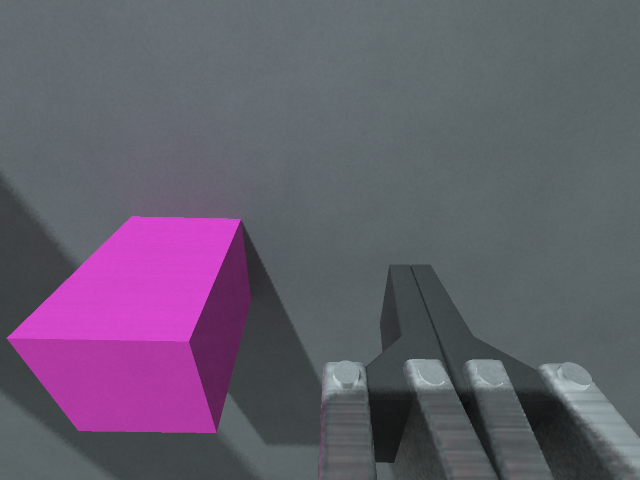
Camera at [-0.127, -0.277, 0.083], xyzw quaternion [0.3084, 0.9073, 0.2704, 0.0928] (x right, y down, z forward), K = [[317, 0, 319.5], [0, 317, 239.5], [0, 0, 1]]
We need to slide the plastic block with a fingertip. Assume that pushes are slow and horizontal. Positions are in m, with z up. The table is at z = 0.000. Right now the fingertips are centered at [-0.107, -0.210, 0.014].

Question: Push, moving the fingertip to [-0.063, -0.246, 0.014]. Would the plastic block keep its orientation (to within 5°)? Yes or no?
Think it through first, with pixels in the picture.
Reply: The push goes from [403, 296] to [211, 292].
In the picture, it goes mostly left.
The center of mass is at [169, 312]. Projected to the push's height, it's at [180, 291].
The push's line passes through the center of mass.
Pushing left, through the center of mass, slides it with almost no turn.
Answer: Yes
